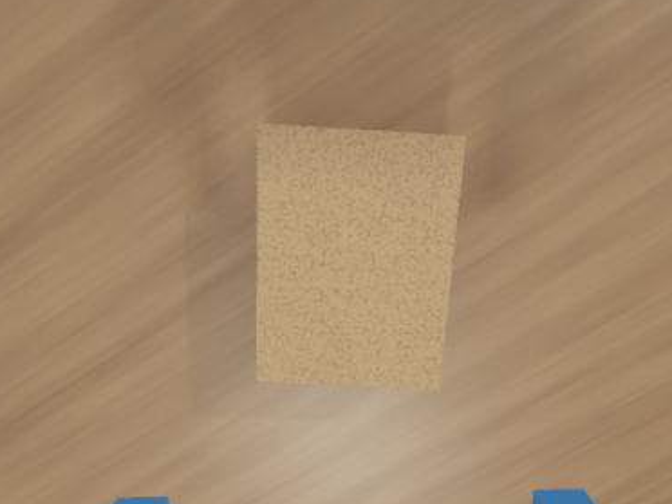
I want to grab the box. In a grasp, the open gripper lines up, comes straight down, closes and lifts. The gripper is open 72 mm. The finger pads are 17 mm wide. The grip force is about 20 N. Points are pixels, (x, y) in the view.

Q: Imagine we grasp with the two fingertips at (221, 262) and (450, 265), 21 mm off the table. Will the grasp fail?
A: No.
